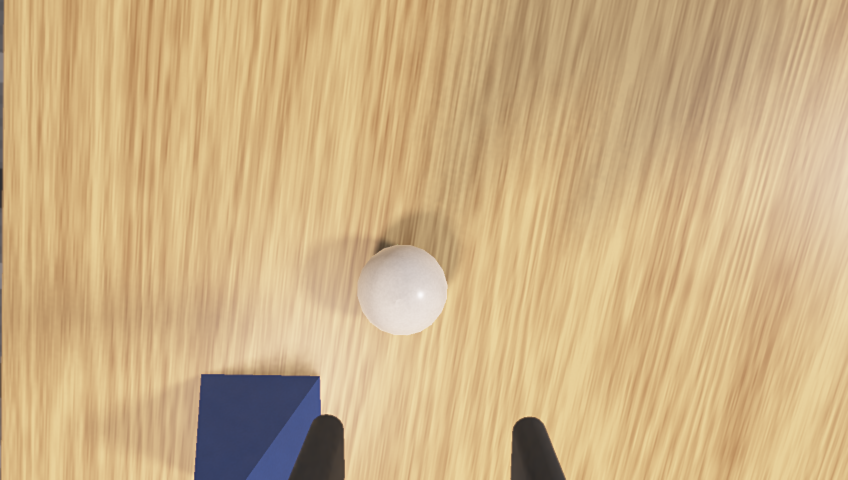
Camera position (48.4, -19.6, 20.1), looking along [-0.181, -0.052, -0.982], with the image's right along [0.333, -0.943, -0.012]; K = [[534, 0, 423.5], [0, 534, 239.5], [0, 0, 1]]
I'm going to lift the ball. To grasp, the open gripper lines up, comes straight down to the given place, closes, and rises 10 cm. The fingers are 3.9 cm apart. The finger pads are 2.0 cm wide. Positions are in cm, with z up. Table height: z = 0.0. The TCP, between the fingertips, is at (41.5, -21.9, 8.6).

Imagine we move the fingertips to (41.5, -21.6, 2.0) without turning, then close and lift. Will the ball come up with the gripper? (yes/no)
no
